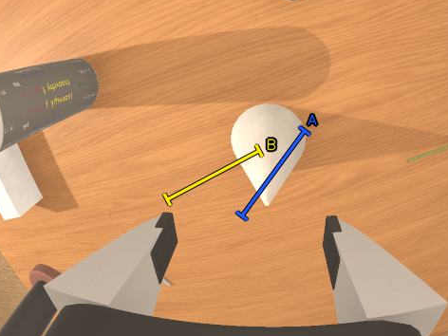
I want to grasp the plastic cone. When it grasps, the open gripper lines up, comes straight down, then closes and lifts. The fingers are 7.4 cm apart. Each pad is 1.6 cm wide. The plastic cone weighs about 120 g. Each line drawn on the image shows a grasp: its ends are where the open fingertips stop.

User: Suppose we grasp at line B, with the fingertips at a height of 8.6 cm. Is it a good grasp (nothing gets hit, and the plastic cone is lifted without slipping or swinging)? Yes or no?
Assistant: No
